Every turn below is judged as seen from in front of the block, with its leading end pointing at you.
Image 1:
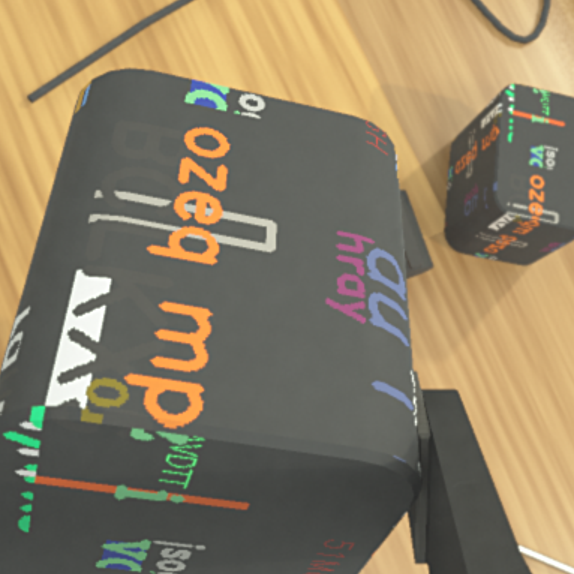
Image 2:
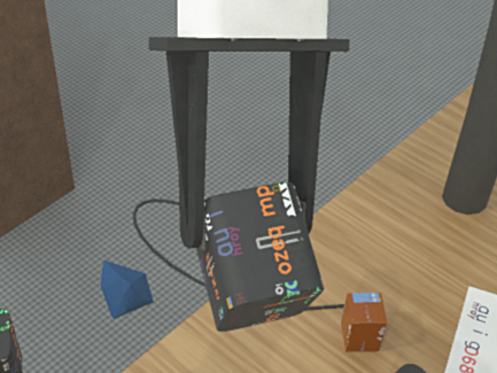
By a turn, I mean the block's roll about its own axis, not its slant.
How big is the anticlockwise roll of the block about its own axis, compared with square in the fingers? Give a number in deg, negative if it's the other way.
16

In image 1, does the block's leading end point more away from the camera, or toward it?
Away
